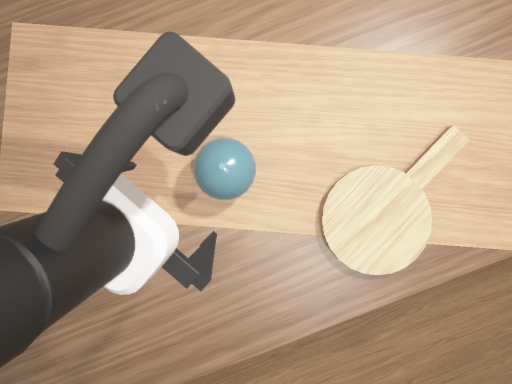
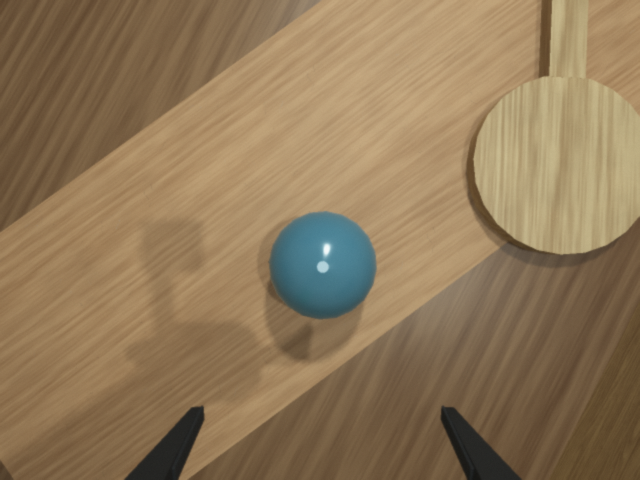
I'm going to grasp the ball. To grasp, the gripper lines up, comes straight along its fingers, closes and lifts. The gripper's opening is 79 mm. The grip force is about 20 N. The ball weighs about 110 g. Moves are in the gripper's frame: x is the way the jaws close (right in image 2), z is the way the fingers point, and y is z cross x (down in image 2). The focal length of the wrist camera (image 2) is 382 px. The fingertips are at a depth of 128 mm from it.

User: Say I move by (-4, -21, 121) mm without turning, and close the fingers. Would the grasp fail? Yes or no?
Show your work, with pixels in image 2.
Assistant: Open fingertips: (253, 255) and (378, 255)
Their height above the table: 43 mm
Way in: clear.
The fingers overlap it by 28 mm from their tips.
Width at the pads: 66 mm
Once gripped, the pads press on it about 15° from head-on.
Weight: about 110 g
Center of mass: (322, 264)
The pads can hold that.
Answer: No

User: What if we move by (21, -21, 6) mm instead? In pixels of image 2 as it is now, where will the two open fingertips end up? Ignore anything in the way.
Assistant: (268, 345) and (503, 345)

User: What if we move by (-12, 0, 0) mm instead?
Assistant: (168, 411) and (404, 411)

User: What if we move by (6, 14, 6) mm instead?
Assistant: (228, 435) and (448, 435)

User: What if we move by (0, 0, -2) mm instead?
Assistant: (202, 415) and (442, 415)

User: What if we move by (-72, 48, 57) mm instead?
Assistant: (103, 419) and (257, 419)

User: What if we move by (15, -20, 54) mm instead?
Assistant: (268, 295) and (440, 295)
